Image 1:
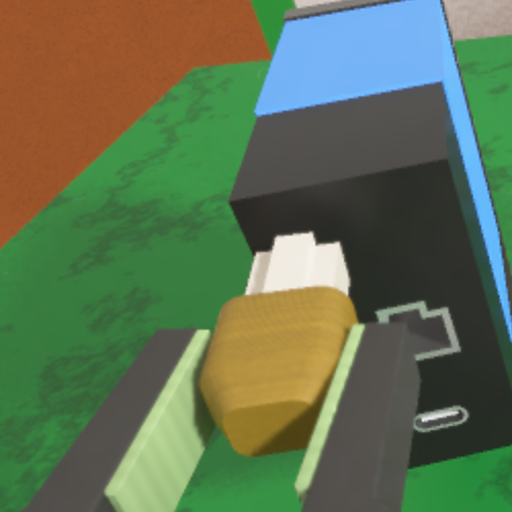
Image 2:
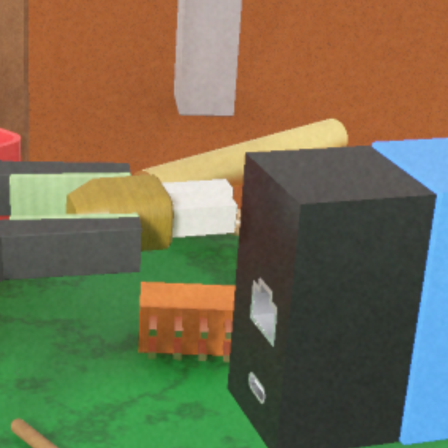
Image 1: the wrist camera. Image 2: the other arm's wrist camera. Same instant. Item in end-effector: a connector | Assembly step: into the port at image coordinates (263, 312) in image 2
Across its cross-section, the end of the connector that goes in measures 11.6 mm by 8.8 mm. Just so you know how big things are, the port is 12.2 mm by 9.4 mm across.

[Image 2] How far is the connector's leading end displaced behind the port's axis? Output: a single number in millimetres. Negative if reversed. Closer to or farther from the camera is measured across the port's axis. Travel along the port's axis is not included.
-0.3
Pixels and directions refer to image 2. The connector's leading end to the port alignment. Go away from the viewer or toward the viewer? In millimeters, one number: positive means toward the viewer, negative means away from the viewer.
-0.3
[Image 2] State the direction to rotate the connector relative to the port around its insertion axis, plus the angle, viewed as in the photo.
counterclockwise, 5°
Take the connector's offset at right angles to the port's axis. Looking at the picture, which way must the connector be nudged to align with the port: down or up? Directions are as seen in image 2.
Down
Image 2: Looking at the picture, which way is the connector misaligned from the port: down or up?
Up
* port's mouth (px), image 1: (411,338)
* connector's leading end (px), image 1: (304,265)
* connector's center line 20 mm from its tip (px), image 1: (288,349)
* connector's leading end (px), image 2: (227,206)
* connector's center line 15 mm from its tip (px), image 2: (162,211)
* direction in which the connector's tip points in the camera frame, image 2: [0.95, -0.09, 0.29]
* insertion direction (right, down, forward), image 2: [0.95, -0.09, 0.29]
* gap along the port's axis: 6.4 mm
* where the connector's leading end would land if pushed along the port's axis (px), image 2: (255,204)
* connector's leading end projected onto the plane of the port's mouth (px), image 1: (308,243)
